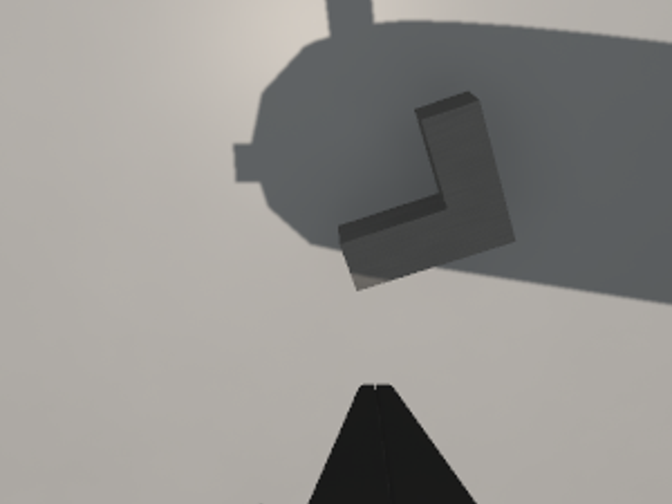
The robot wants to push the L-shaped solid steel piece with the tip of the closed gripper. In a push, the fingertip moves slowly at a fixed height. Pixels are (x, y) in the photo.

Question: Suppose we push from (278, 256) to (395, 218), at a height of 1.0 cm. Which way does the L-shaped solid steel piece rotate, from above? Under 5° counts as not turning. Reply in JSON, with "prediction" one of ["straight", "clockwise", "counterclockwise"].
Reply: {"prediction": "straight"}
